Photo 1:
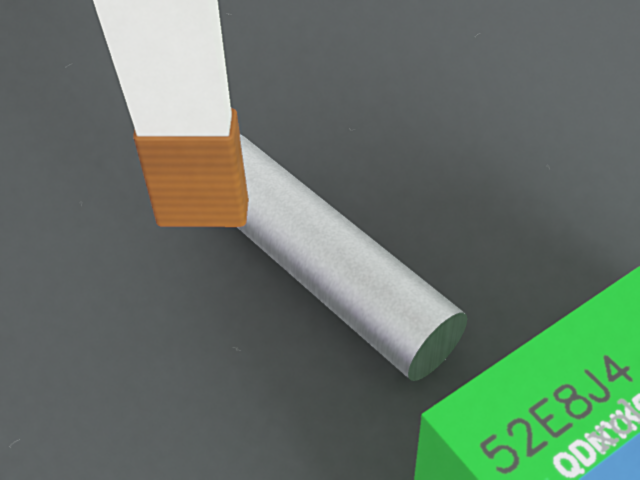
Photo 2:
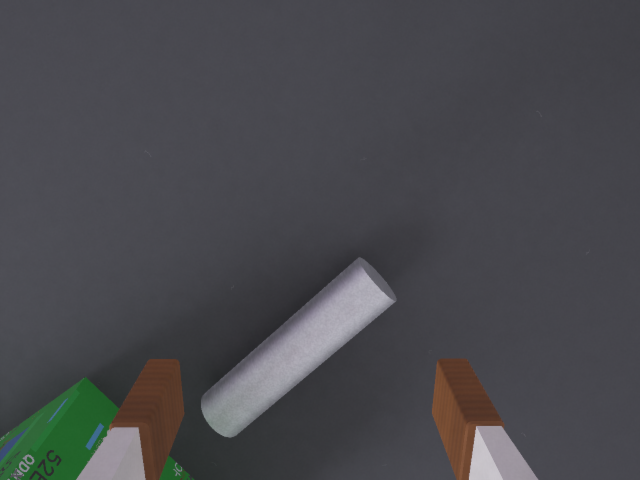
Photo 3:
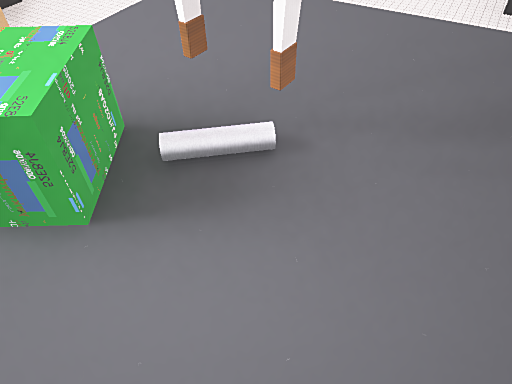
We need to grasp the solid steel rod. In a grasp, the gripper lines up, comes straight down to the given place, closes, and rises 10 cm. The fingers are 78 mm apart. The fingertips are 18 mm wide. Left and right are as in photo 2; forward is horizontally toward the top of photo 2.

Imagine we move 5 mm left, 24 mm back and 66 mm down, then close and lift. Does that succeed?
Yes.
